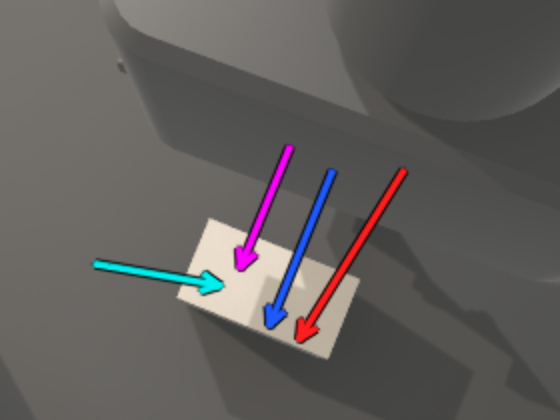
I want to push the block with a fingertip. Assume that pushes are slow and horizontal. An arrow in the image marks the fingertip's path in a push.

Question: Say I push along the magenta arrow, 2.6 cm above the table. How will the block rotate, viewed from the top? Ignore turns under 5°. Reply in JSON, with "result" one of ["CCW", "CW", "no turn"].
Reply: {"result": "CCW"}
